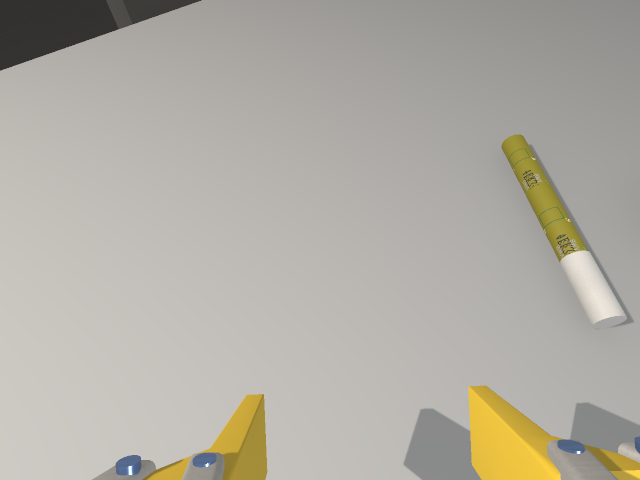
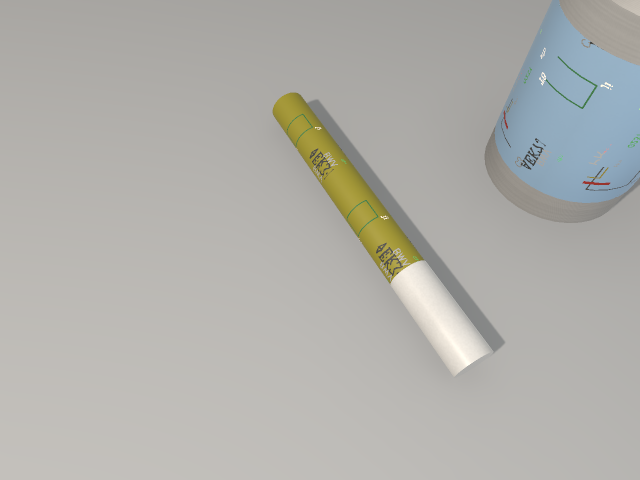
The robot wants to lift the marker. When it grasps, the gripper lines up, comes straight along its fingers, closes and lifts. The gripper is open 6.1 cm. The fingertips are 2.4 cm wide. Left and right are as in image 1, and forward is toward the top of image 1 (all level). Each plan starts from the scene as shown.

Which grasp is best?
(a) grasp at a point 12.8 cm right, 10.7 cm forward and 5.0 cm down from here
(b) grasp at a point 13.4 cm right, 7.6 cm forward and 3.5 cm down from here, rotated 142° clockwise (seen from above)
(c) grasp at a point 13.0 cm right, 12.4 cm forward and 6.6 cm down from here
(c)

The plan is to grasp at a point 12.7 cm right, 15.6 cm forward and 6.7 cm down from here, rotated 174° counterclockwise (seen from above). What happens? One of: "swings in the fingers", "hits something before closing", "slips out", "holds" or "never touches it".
holds

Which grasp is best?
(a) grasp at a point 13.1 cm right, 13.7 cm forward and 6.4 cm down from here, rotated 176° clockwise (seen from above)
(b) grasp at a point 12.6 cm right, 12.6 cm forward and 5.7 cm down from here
(a)

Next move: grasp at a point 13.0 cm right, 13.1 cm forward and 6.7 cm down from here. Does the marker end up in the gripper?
Yes.
